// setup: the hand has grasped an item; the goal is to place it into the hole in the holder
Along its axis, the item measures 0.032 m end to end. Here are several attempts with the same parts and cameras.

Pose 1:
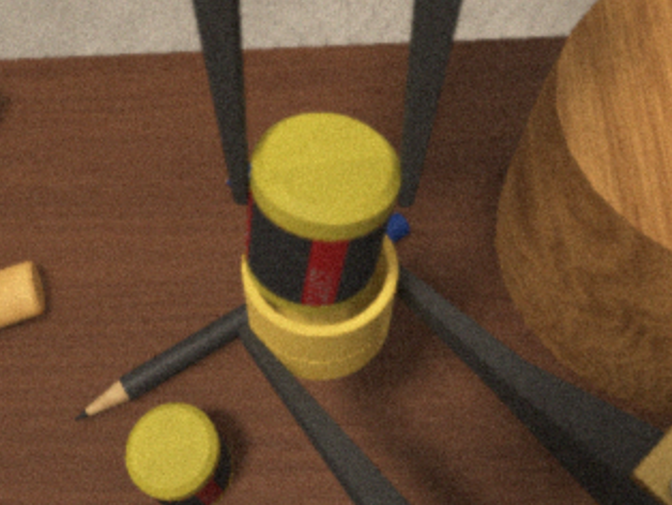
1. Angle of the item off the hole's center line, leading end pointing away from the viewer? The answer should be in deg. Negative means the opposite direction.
-6
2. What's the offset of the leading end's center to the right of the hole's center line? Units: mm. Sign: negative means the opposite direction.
-2
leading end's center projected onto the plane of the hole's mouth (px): (308, 274)
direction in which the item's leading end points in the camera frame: [-0.10, 0.65, 0.75]

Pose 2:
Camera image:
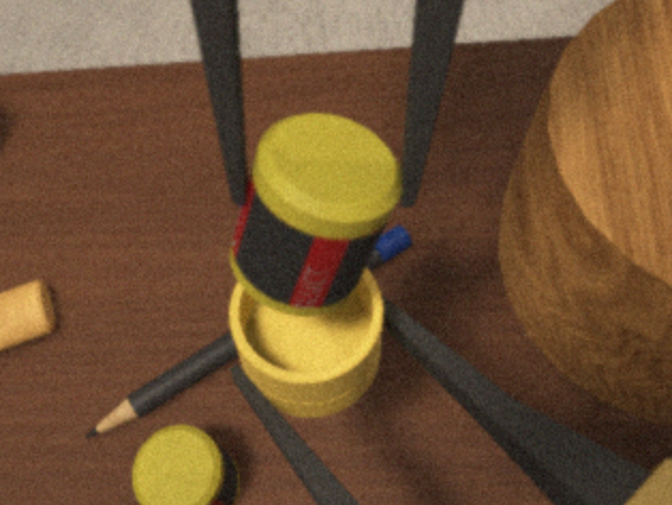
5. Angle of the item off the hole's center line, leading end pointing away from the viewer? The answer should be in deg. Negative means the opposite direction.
-9
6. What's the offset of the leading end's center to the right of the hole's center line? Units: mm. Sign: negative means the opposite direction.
-2
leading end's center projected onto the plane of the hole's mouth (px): (296, 293)
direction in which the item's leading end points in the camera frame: [-0.23, 0.67, 0.70]

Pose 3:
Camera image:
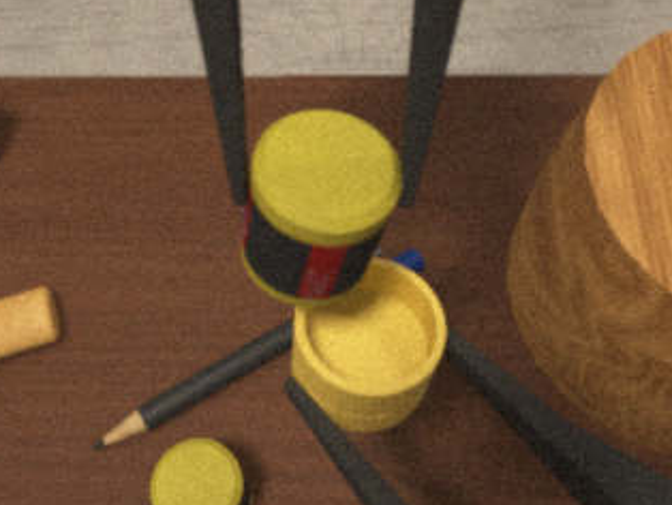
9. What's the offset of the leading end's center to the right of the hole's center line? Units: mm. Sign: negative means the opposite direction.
-17
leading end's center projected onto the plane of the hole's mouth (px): (301, 286)
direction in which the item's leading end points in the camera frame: [-0.14, 0.56, 0.82]

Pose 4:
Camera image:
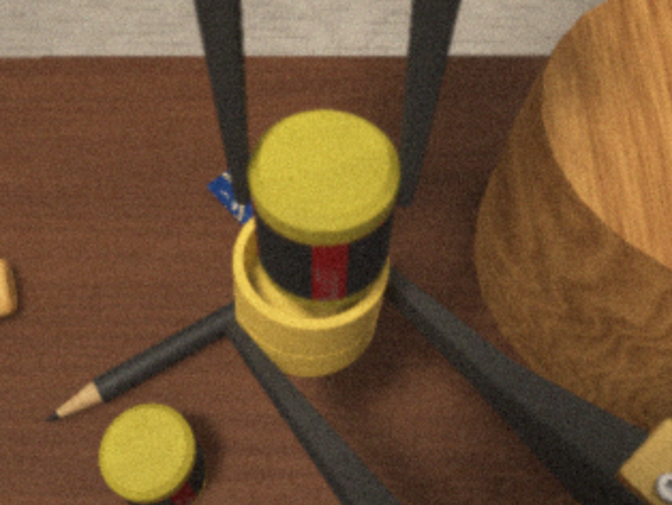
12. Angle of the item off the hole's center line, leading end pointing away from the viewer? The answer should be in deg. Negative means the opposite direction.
2
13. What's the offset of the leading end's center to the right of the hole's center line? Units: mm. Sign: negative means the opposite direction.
2
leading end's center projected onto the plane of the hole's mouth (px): (321, 262)
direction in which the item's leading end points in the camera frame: [0.02, 0.58, 0.82]

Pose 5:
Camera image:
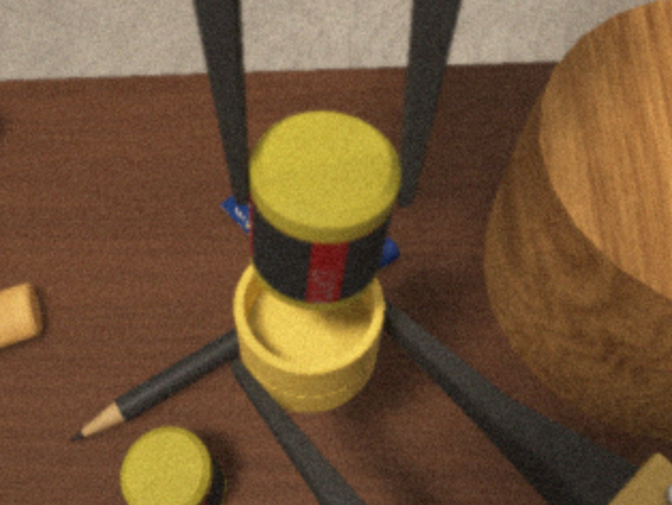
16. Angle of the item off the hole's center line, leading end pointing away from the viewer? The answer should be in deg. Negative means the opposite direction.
-3
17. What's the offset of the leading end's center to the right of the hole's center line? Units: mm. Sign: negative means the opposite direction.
1
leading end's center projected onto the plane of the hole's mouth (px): (314, 292)
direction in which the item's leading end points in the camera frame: [-0.05, 0.61, 0.79]

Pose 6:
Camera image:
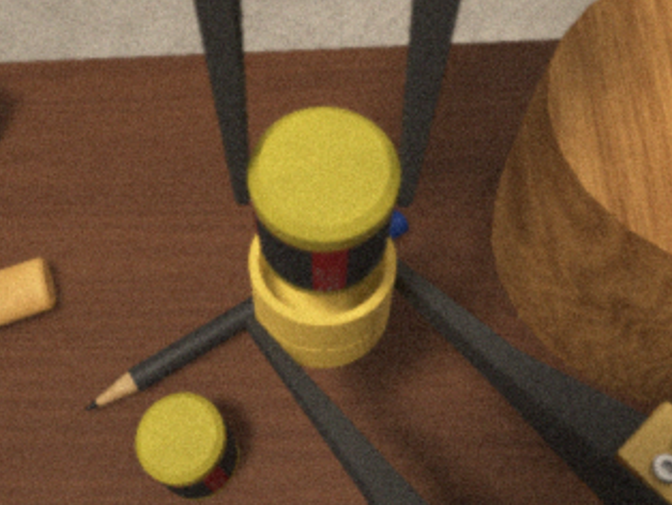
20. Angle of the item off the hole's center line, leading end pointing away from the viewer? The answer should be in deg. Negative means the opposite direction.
9
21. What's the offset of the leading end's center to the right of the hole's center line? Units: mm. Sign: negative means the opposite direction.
0
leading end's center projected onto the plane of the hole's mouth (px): (322, 268)
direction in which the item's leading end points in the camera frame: [0.02, 0.45, 0.89]

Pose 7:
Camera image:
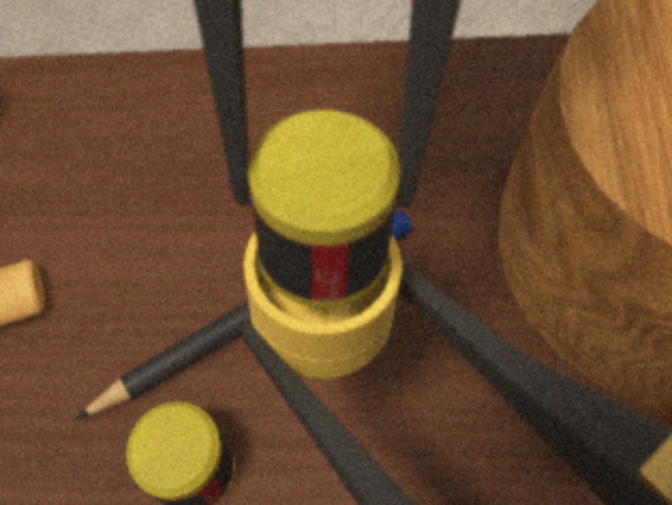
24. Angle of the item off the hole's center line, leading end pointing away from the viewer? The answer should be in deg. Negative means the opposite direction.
0
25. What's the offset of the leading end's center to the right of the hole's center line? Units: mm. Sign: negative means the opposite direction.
0
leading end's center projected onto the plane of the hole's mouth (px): (322, 261)
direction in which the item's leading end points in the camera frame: [0.02, 0.58, 0.82]

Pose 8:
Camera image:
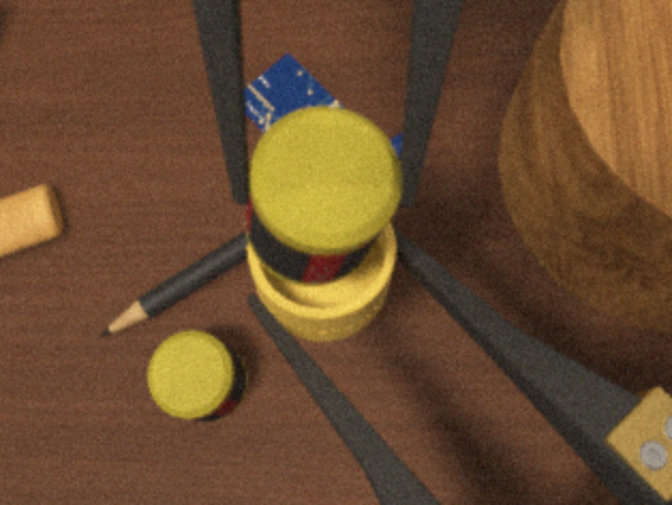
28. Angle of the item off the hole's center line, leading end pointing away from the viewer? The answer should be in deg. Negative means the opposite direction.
3
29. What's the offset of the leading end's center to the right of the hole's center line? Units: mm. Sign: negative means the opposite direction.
-3
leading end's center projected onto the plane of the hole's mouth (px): (310, 244)
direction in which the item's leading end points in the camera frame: [-0.10, 0.34, 0.93]
